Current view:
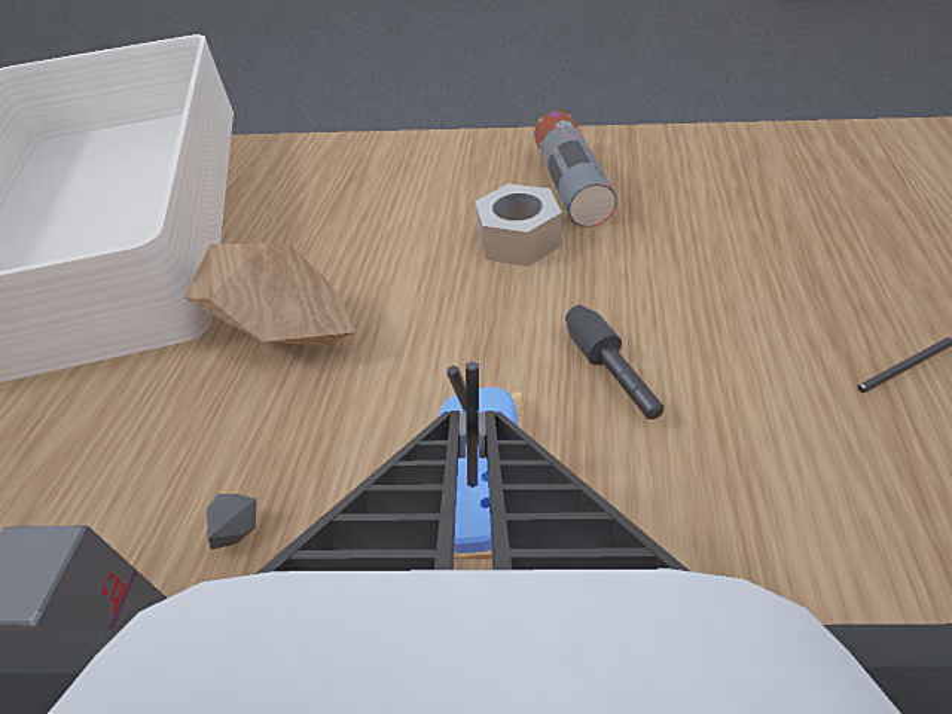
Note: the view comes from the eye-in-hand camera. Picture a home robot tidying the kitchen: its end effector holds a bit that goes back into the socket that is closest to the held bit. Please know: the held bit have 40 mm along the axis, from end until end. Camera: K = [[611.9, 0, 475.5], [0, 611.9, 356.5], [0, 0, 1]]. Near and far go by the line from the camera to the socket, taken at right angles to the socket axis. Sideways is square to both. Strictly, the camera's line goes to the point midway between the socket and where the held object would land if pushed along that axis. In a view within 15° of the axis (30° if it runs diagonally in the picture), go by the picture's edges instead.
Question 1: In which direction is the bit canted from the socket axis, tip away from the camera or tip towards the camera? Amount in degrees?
2° towards

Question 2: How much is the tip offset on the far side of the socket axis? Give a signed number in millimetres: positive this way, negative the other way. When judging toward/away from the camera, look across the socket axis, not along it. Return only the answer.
+2.2

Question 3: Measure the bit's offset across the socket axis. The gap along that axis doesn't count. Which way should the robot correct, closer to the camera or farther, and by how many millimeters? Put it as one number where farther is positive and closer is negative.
-2.2 mm

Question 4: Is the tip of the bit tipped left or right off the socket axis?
Left

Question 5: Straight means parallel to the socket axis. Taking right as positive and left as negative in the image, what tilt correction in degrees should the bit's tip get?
17°

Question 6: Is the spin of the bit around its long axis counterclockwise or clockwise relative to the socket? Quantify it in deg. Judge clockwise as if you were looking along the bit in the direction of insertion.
Unclear from this view: probably between 6° clockwise and 27° counterclockwise. A closer look or another angle would help.

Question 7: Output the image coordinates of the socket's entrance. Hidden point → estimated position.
(485, 502)

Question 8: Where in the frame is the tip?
(472, 483)

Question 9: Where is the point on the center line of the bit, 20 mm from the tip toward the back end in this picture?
(472, 429)

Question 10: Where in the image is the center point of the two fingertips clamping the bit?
(472, 422)

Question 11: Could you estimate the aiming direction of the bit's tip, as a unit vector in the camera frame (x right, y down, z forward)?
[0.00, 0.79, 0.61]

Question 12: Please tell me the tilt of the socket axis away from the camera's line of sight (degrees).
34

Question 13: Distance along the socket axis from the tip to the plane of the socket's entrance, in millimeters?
7.5 mm

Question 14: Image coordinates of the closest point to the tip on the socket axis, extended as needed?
(478, 488)

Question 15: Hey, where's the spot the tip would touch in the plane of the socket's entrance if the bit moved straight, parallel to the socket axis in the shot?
(479, 498)
